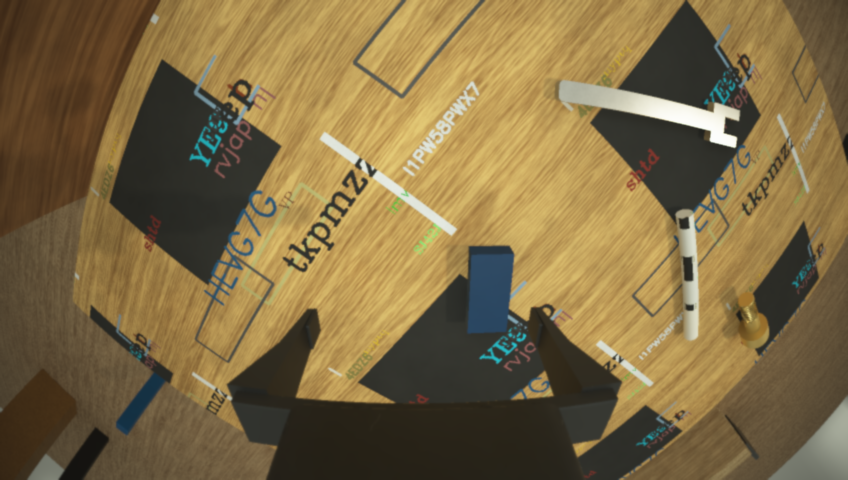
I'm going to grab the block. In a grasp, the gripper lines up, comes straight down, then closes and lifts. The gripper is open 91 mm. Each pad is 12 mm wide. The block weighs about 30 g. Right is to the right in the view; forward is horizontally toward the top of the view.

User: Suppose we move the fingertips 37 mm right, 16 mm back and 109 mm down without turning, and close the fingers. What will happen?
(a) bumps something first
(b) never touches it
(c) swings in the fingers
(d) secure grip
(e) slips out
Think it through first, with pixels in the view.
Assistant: Open fingertips: (410, 253) and (535, 252)
Their height above the table: 10 mm
Way in: clear.
The fingers overlap it by 5 mm from their tips.
Width at the pads: 31 mm
Once gripped, the pads press on it about 5° from head-on.
Weight: about 30 g
Center of mass: (488, 290), 31 mm horizontally from the middle of where it's gripped
The pads can hold that.
Answer: d
